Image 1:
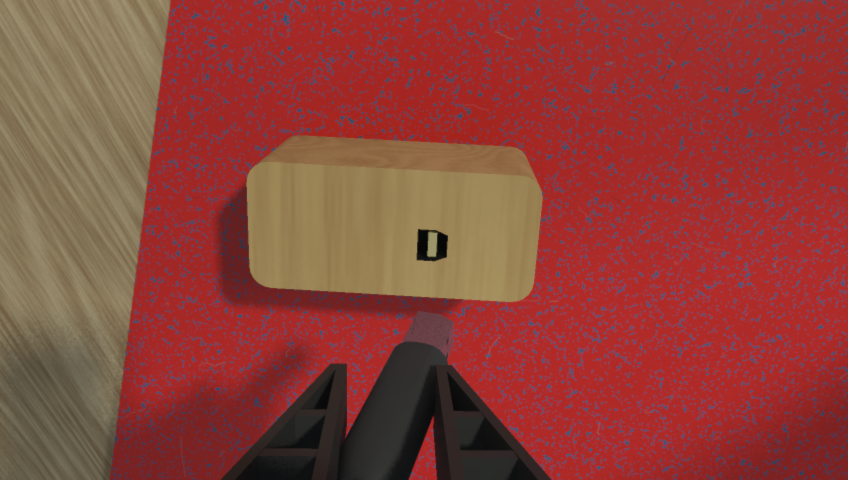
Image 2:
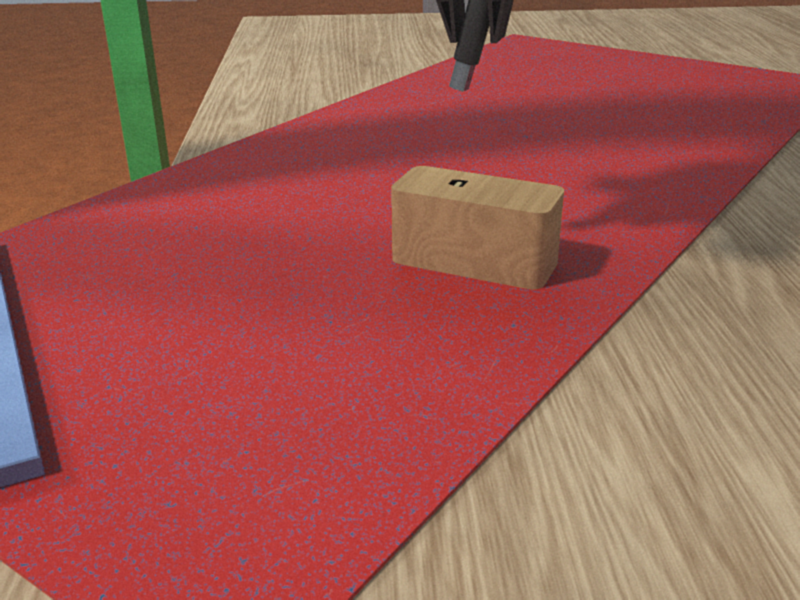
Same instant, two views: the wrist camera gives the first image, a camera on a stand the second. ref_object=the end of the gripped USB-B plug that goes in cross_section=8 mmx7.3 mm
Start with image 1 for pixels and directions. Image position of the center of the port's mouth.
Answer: (432, 245)

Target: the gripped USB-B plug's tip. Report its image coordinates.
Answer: (435, 330)

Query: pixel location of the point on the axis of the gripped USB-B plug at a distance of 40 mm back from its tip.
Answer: (371, 470)

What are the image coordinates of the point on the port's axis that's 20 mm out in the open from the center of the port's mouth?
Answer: (429, 274)

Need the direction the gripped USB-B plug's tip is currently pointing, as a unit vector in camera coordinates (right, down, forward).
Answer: [0.25, -0.41, 0.88]

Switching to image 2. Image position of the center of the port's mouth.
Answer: (457, 182)

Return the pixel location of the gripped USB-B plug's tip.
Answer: (458, 88)

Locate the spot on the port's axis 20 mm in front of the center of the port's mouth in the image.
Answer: (459, 140)

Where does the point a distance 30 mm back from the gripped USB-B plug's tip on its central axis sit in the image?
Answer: (477, 19)

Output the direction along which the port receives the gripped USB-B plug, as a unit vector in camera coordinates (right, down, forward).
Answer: [0.01, 0.87, 0.49]

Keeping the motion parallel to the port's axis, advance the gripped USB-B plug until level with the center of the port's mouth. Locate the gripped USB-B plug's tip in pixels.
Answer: (455, 179)

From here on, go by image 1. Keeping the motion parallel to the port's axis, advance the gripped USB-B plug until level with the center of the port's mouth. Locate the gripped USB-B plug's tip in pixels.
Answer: (440, 257)

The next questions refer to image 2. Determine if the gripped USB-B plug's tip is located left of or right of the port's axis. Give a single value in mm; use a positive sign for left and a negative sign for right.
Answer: 1.0

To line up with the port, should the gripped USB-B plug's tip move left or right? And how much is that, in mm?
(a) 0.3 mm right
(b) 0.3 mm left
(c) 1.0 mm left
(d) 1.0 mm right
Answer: d

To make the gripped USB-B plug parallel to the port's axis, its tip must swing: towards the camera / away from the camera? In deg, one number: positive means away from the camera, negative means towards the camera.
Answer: 2.5

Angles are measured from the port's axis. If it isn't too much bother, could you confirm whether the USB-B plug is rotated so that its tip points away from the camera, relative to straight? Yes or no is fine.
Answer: No

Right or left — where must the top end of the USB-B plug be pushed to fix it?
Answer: It must be pushed to the left.

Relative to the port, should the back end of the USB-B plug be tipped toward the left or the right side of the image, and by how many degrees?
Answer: Toward the left side, 13.8 degrees

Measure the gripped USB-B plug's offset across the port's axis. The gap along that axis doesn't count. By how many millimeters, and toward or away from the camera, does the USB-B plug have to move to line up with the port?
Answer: 3.5 mm toward the camera.

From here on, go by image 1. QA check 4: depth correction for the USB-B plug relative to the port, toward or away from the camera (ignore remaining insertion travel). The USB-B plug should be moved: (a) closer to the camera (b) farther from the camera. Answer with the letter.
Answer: a

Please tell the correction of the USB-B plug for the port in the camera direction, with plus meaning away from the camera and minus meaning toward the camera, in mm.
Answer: -3.0 mm
